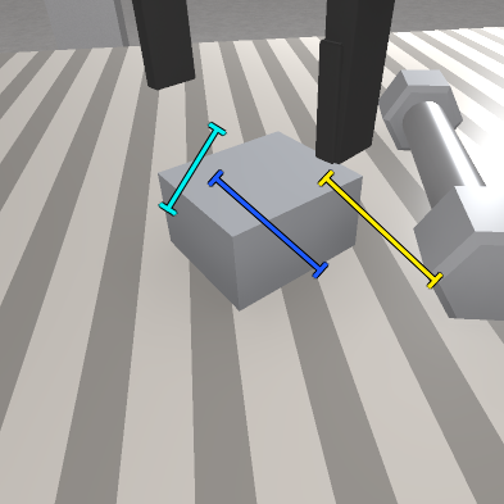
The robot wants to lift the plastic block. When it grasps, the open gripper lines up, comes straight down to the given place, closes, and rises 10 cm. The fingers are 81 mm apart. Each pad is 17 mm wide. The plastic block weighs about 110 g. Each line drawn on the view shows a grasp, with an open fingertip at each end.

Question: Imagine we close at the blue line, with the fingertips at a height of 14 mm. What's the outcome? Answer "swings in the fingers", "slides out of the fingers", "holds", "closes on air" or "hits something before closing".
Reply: holds
